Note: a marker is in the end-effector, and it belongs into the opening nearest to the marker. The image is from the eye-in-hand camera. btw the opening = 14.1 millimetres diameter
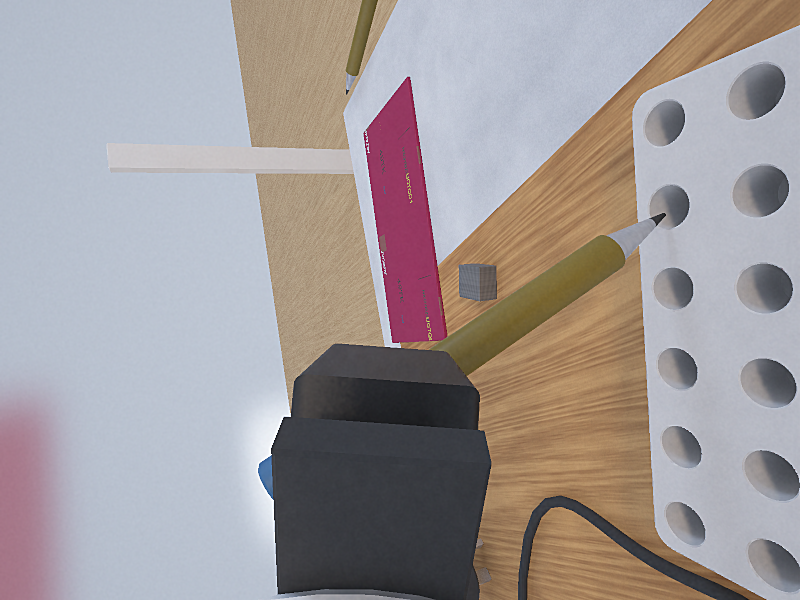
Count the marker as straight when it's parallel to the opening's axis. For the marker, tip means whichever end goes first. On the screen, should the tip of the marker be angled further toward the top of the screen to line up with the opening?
No

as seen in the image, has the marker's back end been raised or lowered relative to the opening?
it's been lowered.

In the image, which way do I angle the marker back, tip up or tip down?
Tip down

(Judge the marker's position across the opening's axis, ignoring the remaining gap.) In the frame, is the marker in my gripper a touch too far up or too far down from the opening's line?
down

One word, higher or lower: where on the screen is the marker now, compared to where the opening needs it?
lower

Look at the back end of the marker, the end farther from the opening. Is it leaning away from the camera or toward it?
Away

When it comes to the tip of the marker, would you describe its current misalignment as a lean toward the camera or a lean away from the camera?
Toward

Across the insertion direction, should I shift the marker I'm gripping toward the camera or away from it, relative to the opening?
I should shift it toward the camera.
